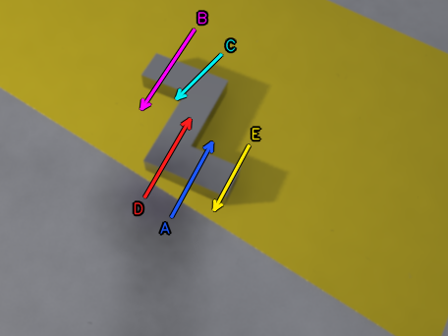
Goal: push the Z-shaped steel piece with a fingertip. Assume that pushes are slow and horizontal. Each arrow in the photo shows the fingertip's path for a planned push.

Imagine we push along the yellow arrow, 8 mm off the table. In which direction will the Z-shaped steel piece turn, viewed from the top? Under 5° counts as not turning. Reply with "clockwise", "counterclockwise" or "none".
clockwise
